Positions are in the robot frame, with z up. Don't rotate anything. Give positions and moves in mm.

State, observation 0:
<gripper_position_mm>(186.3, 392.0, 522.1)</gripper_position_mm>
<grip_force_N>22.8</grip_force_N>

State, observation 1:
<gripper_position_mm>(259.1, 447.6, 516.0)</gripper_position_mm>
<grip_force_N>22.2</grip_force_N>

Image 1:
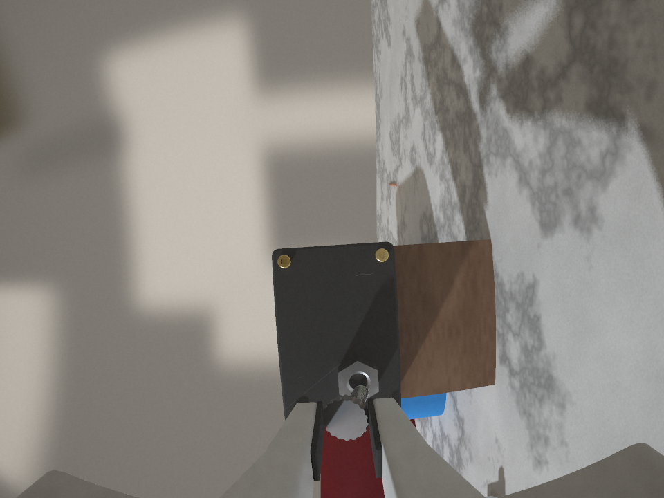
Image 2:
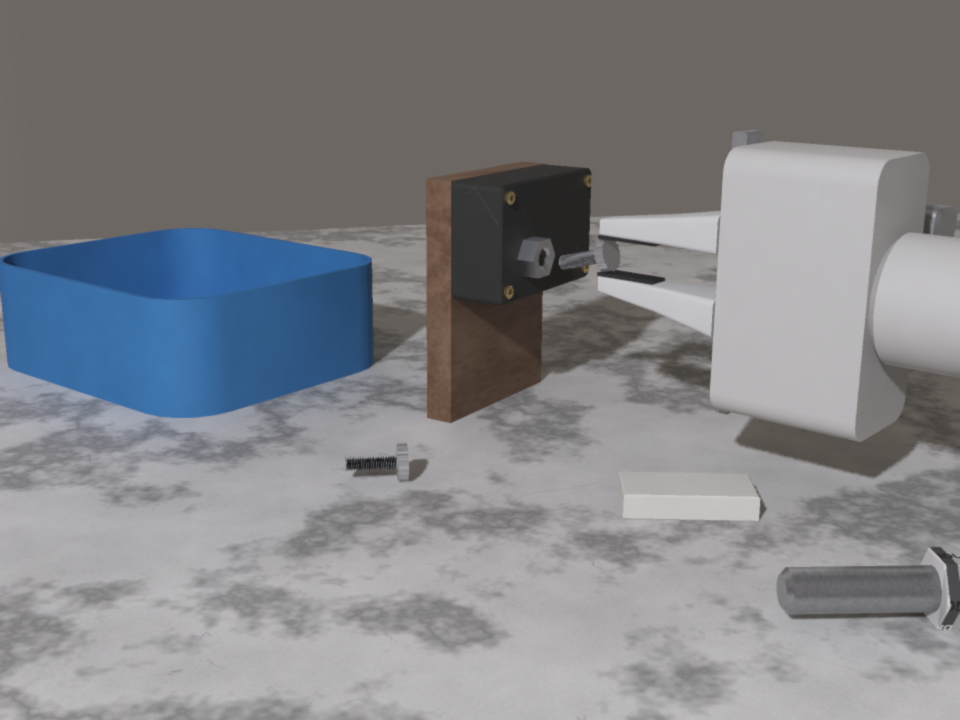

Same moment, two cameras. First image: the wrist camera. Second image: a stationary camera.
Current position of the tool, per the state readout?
(259.1, 447.6, 516.0)
